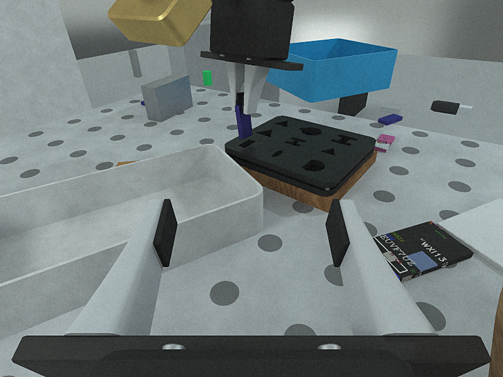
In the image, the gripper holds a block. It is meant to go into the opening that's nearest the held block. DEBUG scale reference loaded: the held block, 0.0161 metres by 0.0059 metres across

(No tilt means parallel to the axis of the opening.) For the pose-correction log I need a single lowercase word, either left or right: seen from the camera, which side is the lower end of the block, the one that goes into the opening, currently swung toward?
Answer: right
